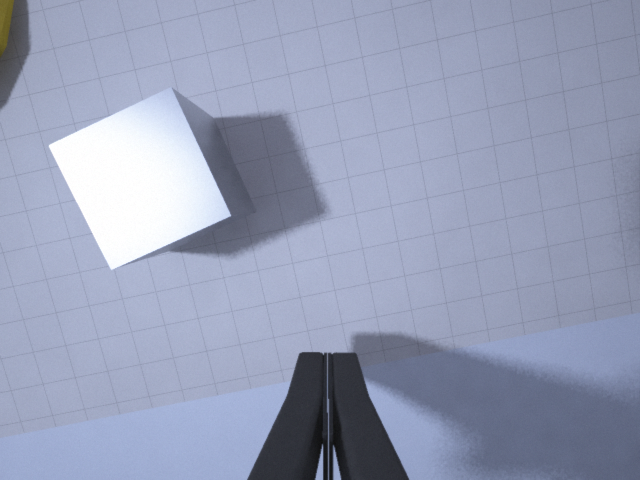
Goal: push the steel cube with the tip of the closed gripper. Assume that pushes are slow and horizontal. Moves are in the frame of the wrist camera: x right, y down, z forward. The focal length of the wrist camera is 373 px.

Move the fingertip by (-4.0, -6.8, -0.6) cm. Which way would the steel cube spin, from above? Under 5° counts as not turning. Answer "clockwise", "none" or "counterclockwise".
counterclockwise

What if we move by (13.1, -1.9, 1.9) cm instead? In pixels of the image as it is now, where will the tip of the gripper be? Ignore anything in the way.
(639, 314)

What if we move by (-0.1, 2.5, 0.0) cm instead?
(324, 443)
